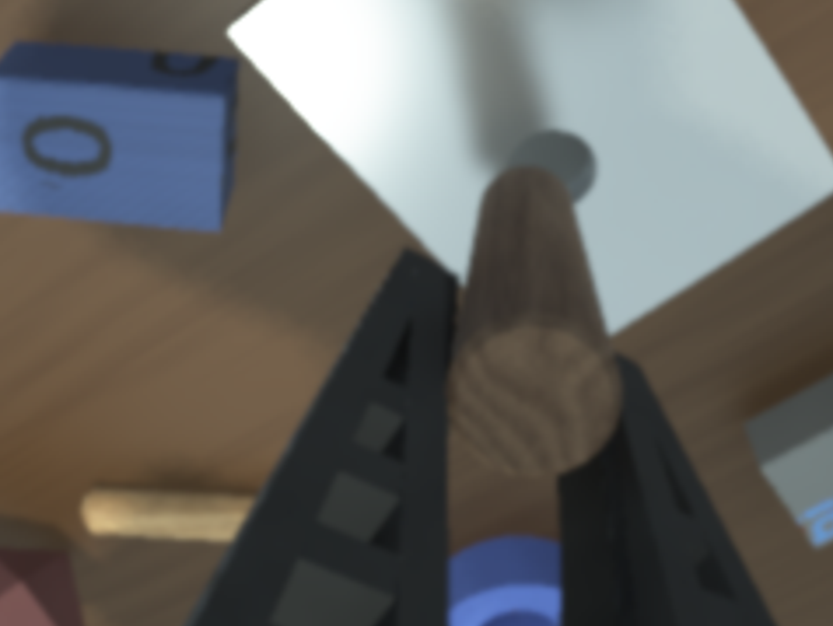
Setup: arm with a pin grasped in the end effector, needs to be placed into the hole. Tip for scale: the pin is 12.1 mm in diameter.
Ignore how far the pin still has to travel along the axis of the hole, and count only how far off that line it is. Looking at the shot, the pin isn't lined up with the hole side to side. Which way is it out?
Left
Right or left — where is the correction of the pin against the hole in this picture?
Right
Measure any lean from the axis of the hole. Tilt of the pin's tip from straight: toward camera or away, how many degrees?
Away, 19°
